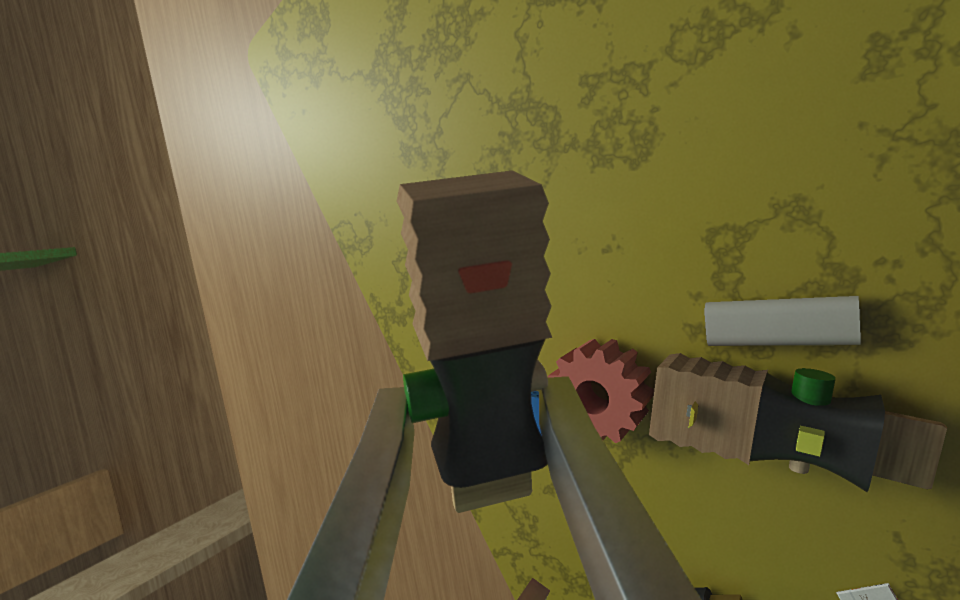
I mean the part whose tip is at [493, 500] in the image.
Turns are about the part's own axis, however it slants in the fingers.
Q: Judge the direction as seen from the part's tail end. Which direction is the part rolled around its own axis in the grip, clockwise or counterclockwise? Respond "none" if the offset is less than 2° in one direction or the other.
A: counterclockwise
